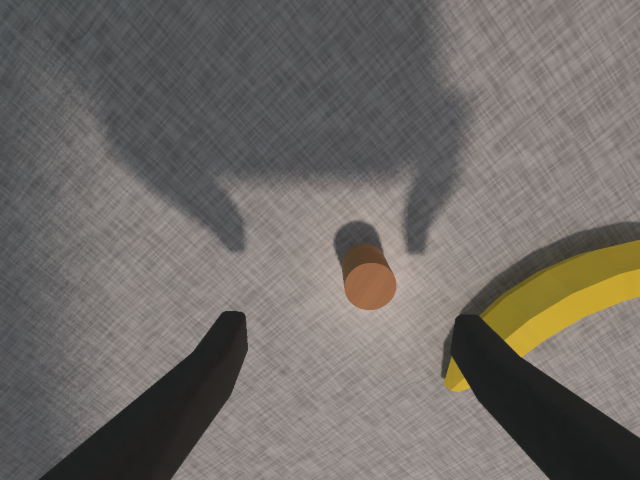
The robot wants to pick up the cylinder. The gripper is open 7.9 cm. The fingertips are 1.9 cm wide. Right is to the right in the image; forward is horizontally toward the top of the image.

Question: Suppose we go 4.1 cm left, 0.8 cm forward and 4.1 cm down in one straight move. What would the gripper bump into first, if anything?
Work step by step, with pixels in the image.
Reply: Path of the gripper's tip: [349, 334] to [261, 273]
Height above the table: 5.3 cm to 1.2 cm
After 3.8 cm, a finger hits the cylinder at [393, 274].
Answer: The cylinder
